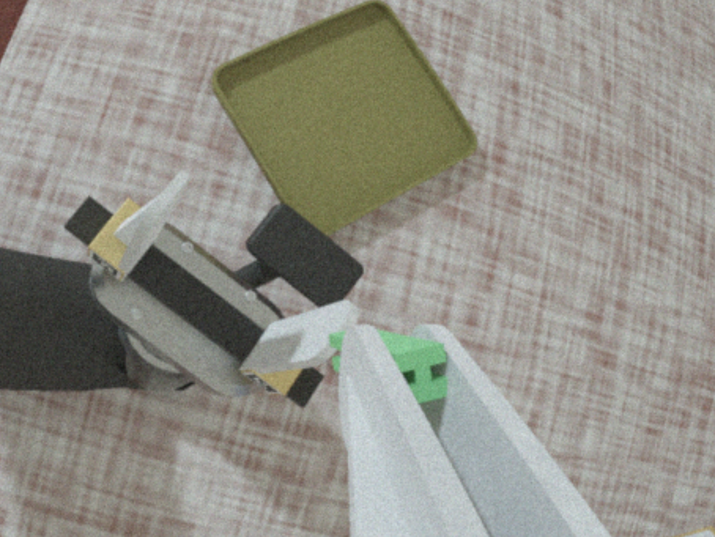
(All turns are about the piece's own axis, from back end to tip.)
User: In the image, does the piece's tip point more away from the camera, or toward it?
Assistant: Away

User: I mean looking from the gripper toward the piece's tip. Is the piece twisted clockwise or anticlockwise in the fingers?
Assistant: Anticlockwise

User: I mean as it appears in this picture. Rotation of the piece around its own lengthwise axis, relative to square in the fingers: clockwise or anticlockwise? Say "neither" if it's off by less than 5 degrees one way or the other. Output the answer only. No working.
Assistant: Anticlockwise
